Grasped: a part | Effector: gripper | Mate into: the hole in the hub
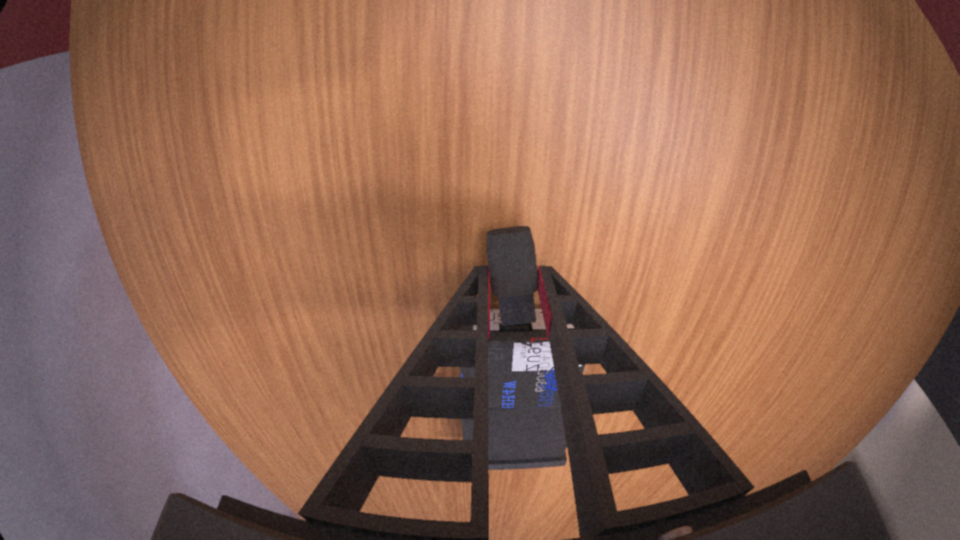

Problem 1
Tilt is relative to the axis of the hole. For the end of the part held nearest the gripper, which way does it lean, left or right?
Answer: left

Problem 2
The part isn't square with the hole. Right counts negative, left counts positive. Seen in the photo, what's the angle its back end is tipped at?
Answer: 9°

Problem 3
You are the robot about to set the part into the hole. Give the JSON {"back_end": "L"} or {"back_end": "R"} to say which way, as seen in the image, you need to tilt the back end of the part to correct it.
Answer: {"back_end": "R"}

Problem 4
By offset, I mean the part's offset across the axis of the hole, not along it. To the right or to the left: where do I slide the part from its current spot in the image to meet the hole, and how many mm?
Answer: To the left, 0.9 mm

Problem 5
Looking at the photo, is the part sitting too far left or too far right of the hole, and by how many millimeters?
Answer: Too far right, 0.9 mm

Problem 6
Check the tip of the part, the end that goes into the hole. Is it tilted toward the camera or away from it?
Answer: Toward the camera
